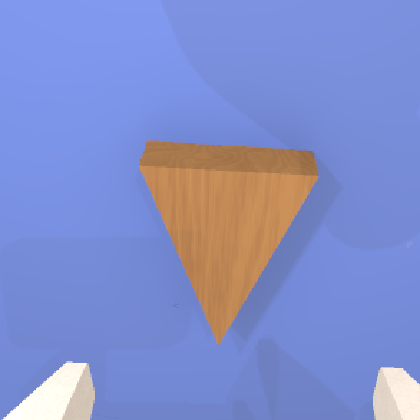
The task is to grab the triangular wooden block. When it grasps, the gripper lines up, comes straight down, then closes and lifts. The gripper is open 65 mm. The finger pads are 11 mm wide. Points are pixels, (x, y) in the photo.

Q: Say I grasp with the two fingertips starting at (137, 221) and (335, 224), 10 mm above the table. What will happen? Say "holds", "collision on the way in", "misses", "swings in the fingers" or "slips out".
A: holds
